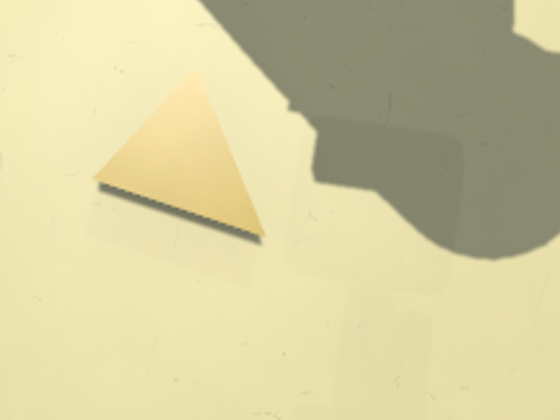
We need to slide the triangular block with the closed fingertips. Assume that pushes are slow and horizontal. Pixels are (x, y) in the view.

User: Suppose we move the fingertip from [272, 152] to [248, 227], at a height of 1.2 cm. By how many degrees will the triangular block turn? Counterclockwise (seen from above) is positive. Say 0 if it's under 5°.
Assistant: -28
